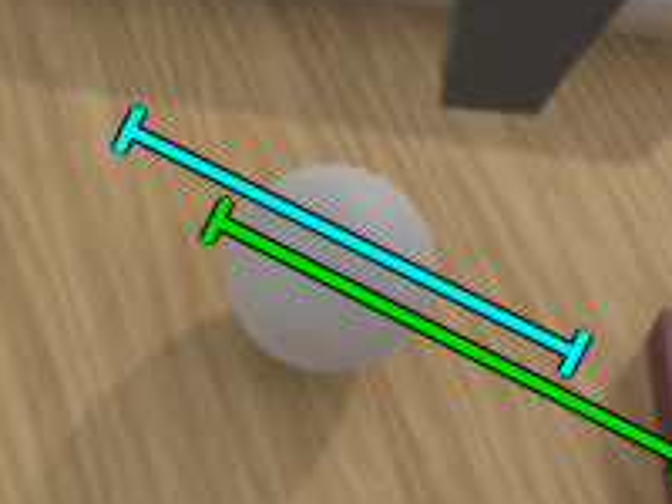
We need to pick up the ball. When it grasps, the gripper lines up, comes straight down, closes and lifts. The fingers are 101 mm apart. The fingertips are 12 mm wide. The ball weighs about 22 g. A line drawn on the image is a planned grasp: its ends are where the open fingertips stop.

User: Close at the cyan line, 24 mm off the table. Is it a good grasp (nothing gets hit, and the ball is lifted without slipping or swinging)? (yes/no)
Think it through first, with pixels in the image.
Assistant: Open fingertips: (129, 130) and (575, 353)
Way in: clear.
The fingers overlap it by 17 mm from their tips.
Width at the pads: 39 mm
Once gripped, the pads press on it about 10° from head-on.
Weight: about 22 g
Center of mass: (329, 269), 6 mm horizontally from the middle of where it's gripped
The pads can hold that.
Answer: yes
